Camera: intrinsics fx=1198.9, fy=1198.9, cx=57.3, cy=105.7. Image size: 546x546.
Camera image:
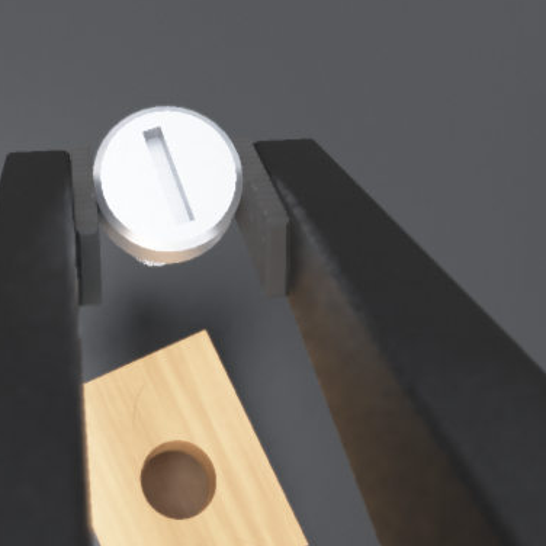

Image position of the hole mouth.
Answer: (178, 479)
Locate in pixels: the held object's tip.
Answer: (155, 235)
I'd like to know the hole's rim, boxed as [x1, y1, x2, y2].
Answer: [140, 440, 216, 519]
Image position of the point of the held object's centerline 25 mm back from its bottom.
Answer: (166, 184)
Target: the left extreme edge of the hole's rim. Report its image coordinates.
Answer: (140, 479)
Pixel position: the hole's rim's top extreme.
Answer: (177, 440)
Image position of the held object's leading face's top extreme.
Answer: (154, 204)
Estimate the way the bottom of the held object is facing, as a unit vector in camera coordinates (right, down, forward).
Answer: [0.03, 0.31, 0.95]
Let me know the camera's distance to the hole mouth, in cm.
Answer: 15.4 cm
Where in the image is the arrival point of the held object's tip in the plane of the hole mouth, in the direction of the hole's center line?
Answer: (153, 253)
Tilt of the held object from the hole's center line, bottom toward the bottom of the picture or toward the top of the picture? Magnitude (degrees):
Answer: up, 2.5°
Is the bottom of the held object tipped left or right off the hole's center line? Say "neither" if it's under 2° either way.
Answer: neither
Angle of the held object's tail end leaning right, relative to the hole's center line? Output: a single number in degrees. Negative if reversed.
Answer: 1.2
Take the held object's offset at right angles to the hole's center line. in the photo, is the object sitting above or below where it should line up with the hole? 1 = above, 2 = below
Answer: 1
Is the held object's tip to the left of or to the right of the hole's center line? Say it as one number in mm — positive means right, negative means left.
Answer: -2.3
